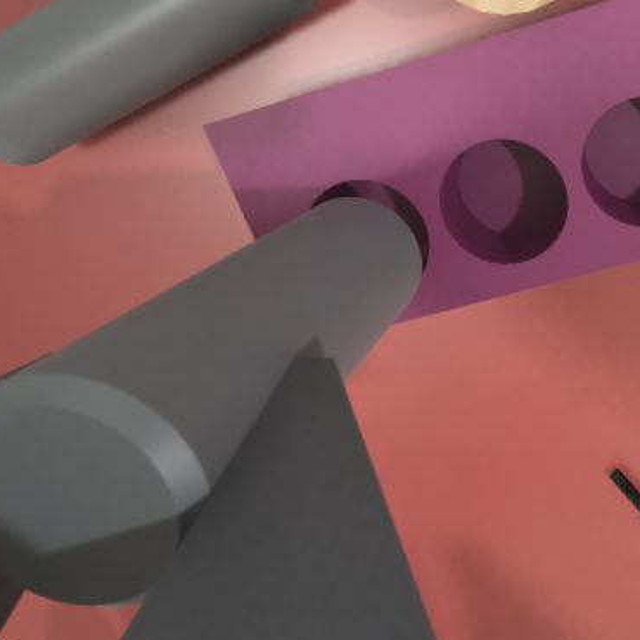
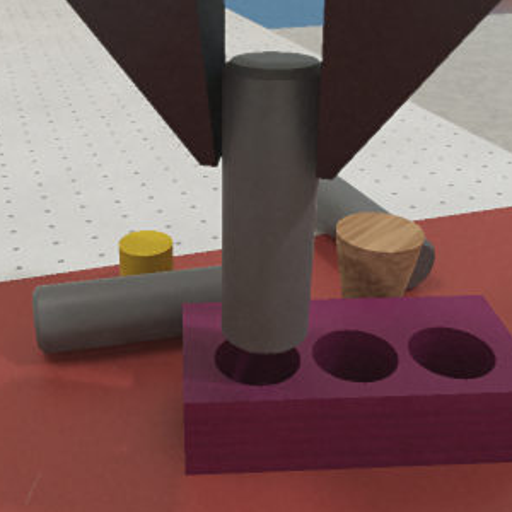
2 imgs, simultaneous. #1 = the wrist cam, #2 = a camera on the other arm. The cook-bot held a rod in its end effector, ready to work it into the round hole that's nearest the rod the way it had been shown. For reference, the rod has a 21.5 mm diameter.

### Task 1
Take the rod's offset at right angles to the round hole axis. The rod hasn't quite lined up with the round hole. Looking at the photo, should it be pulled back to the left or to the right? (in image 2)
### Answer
It should be pulled back to the left.
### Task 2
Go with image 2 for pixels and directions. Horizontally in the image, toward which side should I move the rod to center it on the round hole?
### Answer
The left.
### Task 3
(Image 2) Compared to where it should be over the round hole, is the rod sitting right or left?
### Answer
right
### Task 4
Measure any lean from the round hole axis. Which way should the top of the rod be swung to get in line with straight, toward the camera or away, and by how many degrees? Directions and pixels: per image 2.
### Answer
Toward the camera, 2°
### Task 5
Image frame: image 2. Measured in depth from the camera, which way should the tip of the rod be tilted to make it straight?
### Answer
Away from the camera
